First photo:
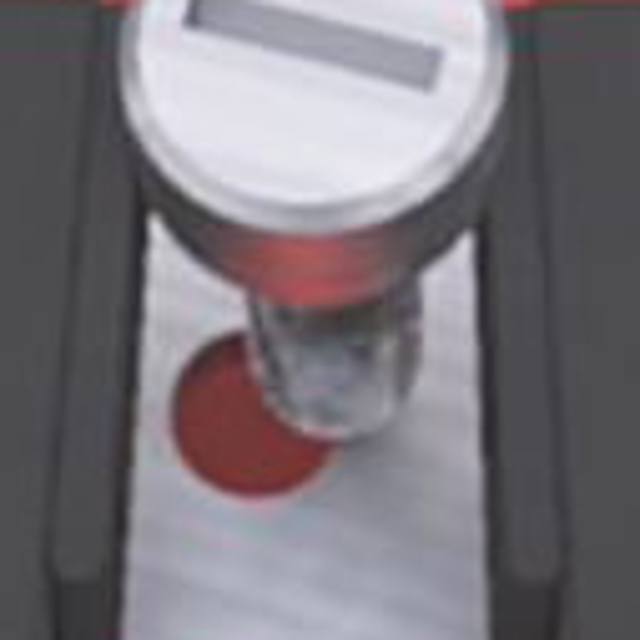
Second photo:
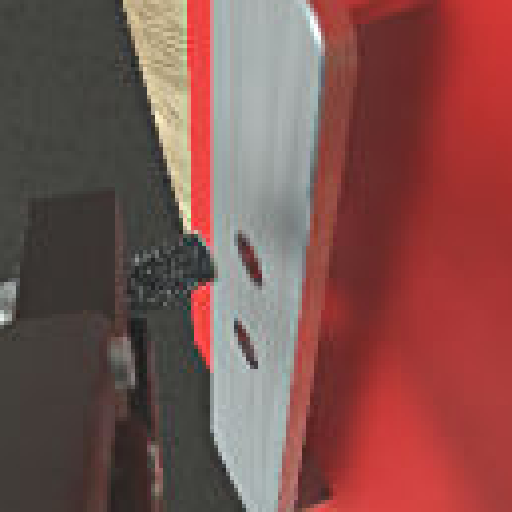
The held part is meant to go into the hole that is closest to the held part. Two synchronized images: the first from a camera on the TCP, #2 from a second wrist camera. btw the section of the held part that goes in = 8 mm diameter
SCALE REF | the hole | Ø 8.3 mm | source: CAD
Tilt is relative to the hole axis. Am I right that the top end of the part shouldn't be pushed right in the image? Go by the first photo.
No
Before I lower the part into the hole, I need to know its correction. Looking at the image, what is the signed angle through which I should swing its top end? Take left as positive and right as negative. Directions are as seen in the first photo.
-4°
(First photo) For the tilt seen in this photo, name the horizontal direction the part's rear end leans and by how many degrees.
Left, 4°
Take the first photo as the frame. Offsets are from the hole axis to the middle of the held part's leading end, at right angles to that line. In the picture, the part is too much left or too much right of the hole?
Too much right
